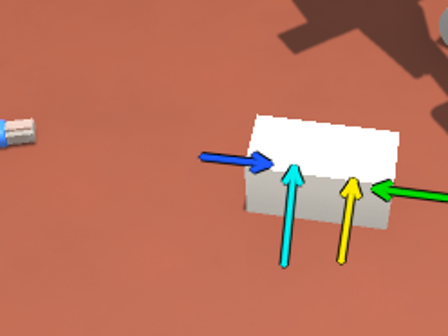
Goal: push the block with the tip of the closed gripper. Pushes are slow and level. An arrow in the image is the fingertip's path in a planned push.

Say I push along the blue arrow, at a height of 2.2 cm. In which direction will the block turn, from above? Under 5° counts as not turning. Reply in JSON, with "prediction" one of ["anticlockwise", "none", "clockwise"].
{"prediction": "none"}
